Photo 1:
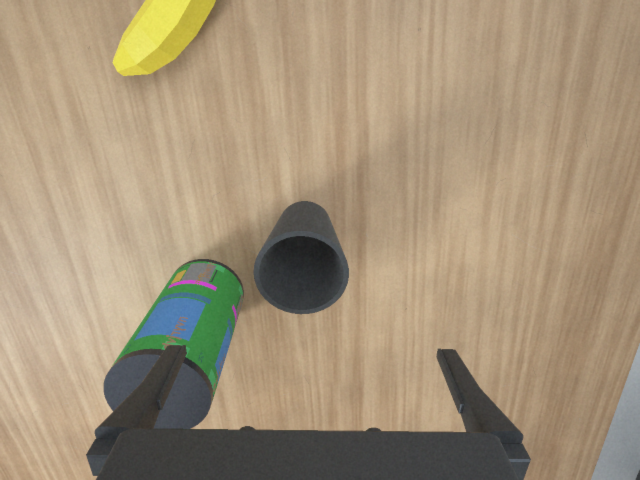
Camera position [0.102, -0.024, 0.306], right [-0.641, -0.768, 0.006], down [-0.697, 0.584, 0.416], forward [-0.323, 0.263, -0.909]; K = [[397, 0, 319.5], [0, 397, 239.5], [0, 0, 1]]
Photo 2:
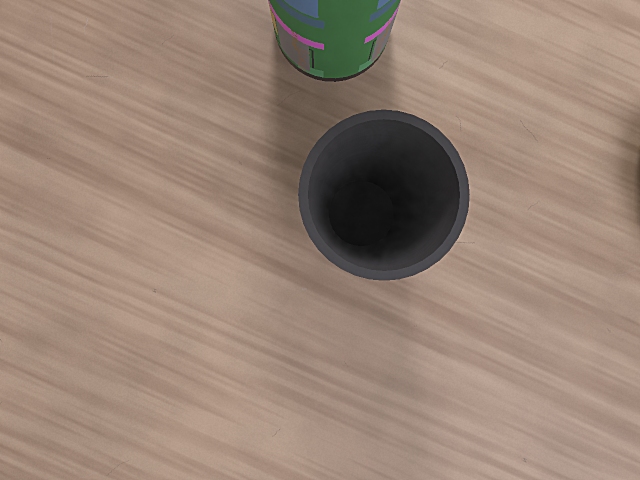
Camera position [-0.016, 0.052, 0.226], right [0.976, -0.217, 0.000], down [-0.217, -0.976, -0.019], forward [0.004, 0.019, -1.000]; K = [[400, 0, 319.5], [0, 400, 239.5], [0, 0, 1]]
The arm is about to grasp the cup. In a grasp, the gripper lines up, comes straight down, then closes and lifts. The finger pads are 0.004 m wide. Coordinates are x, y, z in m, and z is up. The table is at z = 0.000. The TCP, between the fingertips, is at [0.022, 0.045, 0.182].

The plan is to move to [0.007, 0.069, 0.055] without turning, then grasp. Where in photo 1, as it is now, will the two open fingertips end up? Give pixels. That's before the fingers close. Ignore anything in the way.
[232, 260] and [371, 263]

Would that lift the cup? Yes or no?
Yes

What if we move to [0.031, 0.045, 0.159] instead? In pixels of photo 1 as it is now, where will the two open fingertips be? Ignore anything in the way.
[187, 302] and [411, 305]

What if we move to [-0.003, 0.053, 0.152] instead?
[232, 349] and [434, 352]
